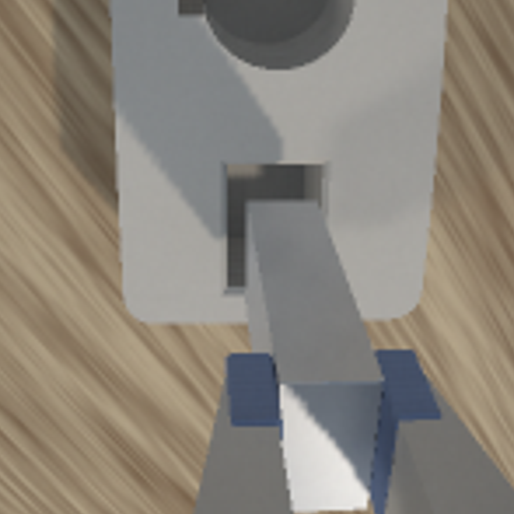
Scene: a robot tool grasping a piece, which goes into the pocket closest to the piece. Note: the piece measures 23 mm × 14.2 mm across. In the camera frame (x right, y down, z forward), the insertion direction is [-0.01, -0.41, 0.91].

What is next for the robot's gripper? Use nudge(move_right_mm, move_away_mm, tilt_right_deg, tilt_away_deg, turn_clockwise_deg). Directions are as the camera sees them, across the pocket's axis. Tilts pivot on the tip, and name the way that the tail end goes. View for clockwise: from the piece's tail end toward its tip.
nudge(0.0, 0.7, 0, 0, 0)
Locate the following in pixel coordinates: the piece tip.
[280, 252]
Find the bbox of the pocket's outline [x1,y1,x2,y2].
[227, 165, 324, 289]
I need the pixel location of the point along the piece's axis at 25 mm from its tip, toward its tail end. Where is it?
[294, 310]
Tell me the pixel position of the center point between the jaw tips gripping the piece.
[317, 407]
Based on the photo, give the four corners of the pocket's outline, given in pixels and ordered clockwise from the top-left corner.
[228, 166], [324, 165], [317, 288], [227, 289]
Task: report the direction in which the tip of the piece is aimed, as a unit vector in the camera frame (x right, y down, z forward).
[-0.01, -0.41, 0.91]
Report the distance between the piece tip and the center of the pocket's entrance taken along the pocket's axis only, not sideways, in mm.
13.8
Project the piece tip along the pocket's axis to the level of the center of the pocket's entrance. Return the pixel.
[273, 226]
